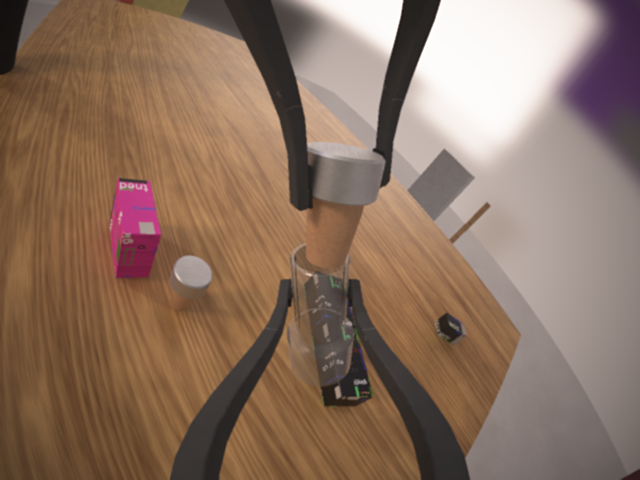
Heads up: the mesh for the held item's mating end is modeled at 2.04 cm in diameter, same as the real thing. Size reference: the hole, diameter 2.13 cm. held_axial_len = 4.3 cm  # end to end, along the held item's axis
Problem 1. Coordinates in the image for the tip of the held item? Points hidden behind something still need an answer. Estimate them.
(325, 257)

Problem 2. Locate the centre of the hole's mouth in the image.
(319, 256)

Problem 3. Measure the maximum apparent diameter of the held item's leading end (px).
39

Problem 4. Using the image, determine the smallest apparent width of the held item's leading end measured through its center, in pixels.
19

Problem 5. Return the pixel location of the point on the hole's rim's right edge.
(345, 256)

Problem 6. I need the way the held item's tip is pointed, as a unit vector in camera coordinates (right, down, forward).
[-0.15, 0.89, 0.44]

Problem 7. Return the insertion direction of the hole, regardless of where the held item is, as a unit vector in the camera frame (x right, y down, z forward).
[0.00, 0.84, 0.54]

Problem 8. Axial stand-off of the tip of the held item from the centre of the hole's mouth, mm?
4 mm

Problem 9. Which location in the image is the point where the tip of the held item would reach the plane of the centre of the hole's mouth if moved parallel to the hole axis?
(325, 265)

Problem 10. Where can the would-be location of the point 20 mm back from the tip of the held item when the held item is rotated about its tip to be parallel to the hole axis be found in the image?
(325, 212)

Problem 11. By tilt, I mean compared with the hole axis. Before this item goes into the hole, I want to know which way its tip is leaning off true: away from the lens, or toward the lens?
Toward the lens

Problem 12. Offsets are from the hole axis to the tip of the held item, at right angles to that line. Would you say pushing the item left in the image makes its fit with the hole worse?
No

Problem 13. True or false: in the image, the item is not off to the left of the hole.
True

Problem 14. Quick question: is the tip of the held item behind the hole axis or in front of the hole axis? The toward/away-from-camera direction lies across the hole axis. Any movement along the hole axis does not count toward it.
In front

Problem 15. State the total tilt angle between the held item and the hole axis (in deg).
11
